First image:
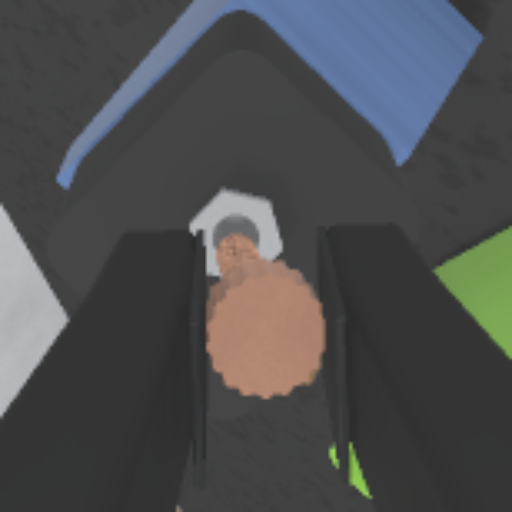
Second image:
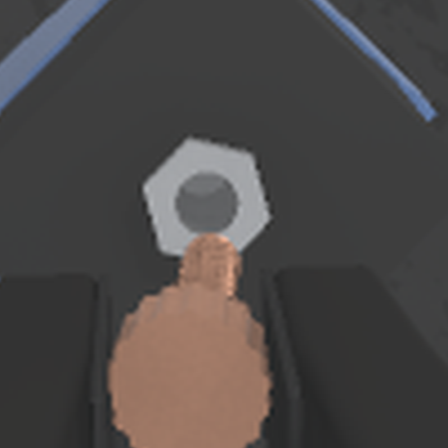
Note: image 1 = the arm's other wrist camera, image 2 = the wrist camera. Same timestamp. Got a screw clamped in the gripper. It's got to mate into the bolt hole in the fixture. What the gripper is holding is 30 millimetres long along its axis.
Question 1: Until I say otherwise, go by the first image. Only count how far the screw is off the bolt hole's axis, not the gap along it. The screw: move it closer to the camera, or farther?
Farther

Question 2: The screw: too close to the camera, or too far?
Too close

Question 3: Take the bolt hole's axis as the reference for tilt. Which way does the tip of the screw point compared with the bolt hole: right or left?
Left

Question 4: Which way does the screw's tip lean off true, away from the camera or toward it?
Away
